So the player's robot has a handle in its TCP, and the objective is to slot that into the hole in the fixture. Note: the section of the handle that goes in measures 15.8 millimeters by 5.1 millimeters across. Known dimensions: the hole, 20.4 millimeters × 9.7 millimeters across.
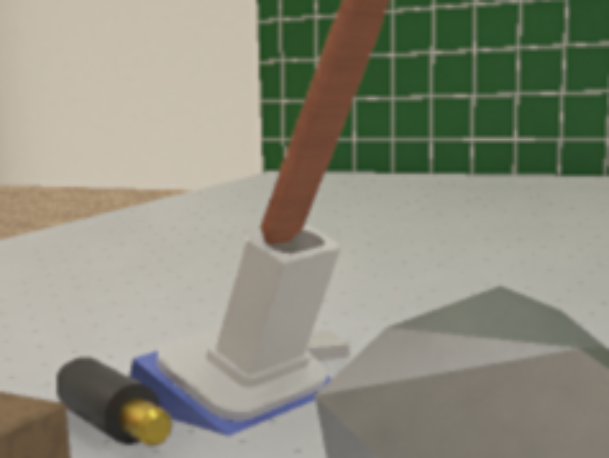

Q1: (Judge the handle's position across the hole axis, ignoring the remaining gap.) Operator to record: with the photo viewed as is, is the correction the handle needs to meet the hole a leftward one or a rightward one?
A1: Rightward

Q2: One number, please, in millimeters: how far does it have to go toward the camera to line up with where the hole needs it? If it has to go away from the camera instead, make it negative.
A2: -3.7 mm

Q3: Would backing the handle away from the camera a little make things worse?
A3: No

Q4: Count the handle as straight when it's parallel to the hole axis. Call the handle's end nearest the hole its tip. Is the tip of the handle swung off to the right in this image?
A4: No.
